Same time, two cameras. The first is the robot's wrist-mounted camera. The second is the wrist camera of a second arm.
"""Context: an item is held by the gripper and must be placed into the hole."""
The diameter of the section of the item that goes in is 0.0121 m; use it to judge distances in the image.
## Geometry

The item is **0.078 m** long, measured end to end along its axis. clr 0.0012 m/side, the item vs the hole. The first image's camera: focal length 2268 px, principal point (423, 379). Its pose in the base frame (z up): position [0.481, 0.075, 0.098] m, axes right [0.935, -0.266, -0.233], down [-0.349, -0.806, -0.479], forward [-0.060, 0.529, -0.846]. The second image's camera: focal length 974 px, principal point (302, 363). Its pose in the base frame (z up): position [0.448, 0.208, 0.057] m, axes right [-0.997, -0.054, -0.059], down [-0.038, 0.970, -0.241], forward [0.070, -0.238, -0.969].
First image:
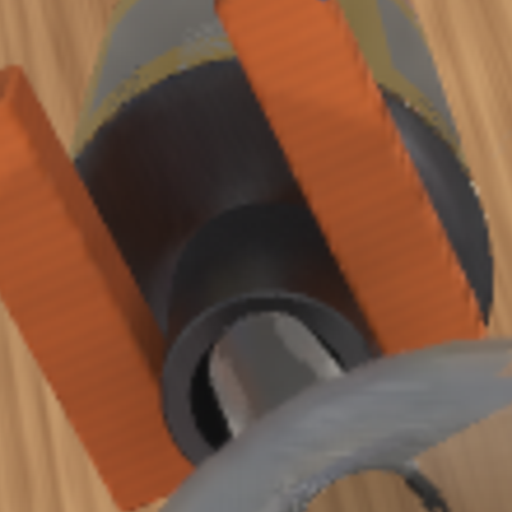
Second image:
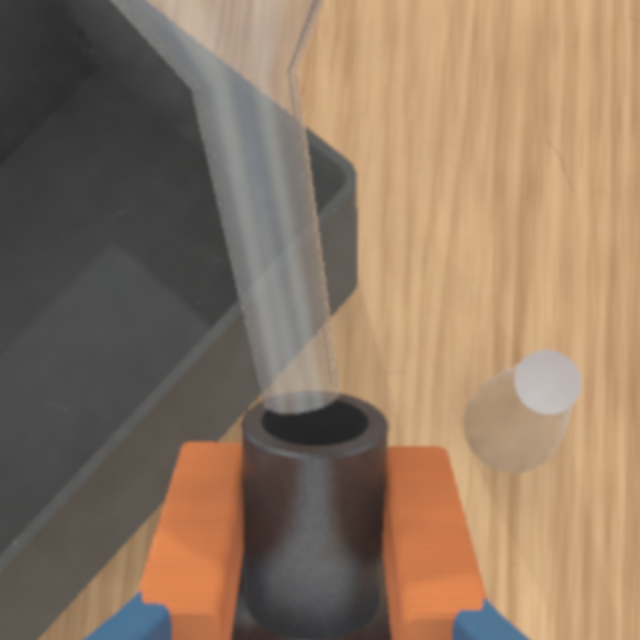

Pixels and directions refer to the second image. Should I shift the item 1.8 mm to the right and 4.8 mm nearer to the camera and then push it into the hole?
No. That move goes the wrong way. Tilt the item's back end 10° to the right and 3° nearer to the camera, pivoting on its tip. Shift the item 1.8 mm to the right and 4.8 mm further from the camera. Then slide it straight in.

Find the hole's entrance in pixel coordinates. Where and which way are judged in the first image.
(270, 396)

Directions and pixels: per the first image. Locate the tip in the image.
(265, 365)

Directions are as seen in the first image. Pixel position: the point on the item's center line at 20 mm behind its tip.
(312, 445)

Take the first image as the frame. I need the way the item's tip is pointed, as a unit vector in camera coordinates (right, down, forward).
[-0.25, -0.32, 0.91]

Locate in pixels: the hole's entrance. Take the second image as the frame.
(315, 420)

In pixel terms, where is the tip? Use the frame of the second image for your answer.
(301, 397)

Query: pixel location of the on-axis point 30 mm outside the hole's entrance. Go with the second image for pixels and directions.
(318, 199)

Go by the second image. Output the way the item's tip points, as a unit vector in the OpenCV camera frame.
[0.17, 0.92, 0.34]

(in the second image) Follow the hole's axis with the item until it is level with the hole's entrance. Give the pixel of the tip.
(301, 437)

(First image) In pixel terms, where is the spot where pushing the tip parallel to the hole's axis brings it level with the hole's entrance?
(265, 343)

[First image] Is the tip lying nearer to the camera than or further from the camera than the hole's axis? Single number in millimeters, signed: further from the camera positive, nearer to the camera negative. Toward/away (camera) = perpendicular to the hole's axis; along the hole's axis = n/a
-5.1
